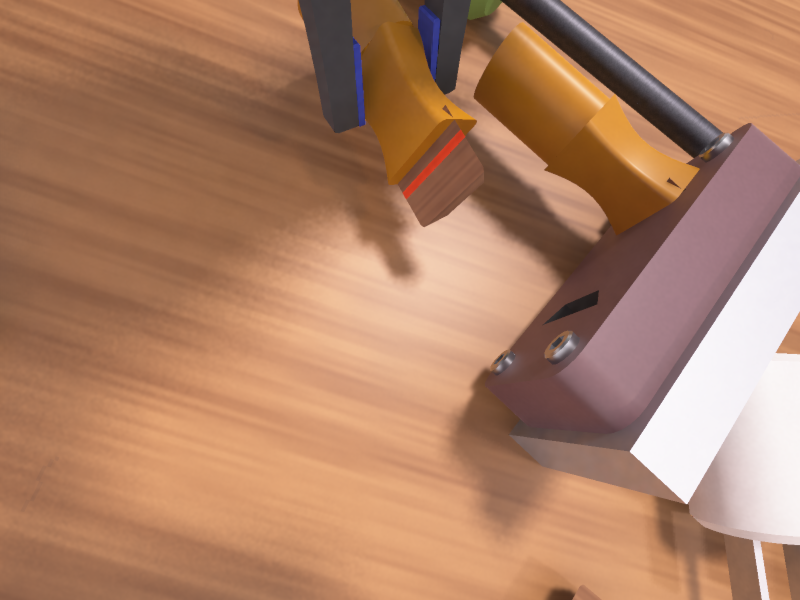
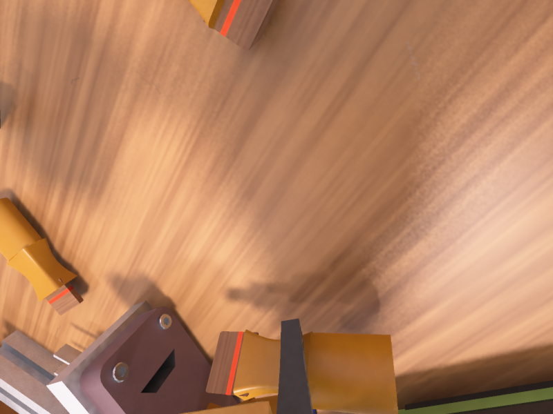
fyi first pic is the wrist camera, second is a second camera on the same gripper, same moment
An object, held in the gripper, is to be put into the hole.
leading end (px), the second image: (216, 361)
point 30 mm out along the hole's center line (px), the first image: (448, 192)
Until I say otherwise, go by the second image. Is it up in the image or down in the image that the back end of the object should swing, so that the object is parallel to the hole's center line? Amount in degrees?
14° up
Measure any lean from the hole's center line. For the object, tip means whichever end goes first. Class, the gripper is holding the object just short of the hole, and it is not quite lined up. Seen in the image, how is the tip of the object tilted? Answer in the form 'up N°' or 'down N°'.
up 14°
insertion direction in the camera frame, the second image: [-0.81, 0.40, 0.43]
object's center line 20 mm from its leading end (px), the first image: (404, 108)
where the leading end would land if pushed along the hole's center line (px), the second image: (157, 376)
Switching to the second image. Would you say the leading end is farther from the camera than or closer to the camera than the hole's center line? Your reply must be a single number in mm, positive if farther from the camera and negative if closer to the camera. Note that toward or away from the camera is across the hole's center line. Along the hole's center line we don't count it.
-2.1
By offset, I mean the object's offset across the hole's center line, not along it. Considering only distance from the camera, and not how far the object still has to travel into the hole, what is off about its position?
It is too close to the camera
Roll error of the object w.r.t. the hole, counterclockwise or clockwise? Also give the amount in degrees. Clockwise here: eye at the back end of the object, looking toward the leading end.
29° counterclockwise
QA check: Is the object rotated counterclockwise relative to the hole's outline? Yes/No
Yes
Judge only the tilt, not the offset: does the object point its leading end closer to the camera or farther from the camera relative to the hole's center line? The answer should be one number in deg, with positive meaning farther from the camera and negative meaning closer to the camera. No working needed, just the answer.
-14
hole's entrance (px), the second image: (162, 373)
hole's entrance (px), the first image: (573, 306)
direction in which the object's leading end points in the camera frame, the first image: [0.47, 0.87, -0.17]
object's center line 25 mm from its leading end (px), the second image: (295, 367)
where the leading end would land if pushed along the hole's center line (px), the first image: (576, 308)
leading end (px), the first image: (458, 200)
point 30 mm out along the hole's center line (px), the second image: (226, 357)
